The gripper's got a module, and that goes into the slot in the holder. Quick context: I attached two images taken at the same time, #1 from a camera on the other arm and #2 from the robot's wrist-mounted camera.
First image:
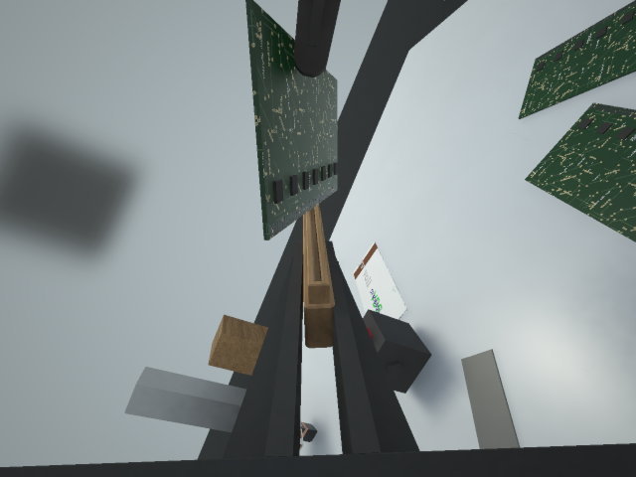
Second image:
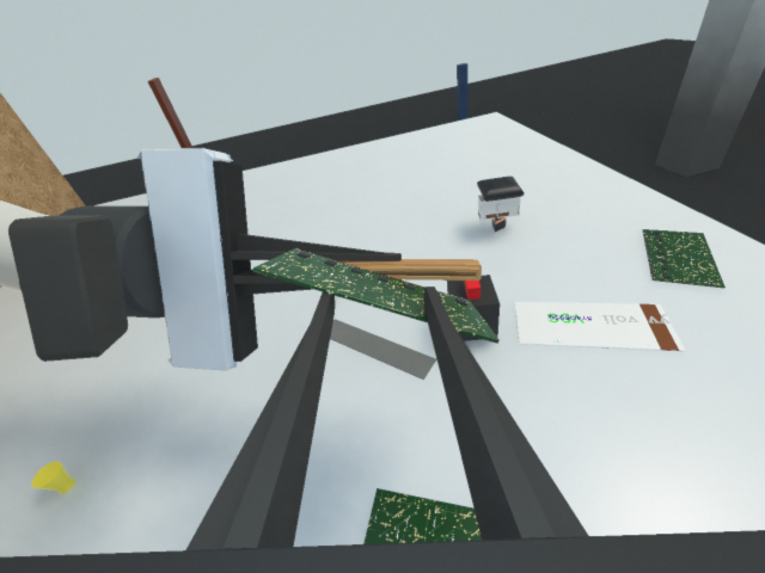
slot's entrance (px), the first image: (313, 220)
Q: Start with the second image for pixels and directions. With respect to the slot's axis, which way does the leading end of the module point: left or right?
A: left
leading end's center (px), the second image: (382, 275)
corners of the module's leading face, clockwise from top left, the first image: (267, 237), (333, 190), (336, 191), (272, 238)
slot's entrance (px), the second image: (384, 273)
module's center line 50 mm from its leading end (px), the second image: (378, 299)
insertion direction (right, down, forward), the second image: [0.17, -0.23, 0.96]
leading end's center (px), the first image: (313, 206)
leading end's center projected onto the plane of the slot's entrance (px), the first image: (313, 220)
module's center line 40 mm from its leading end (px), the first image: (310, 109)
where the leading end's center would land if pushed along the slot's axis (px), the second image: (384, 273)
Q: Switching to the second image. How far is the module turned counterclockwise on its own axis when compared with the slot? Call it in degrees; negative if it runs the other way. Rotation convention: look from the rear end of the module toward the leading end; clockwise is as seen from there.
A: -18
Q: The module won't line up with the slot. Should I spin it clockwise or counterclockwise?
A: Spin it 18° counterclockwise.
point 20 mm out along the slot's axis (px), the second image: (378, 281)
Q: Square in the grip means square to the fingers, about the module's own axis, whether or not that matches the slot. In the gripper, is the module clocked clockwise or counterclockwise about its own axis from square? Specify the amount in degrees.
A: clockwise, 18°
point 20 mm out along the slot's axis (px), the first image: (312, 176)
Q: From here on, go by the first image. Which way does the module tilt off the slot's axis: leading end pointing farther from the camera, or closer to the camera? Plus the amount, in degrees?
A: closer, 8°
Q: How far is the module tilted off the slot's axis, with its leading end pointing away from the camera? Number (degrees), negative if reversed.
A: -8
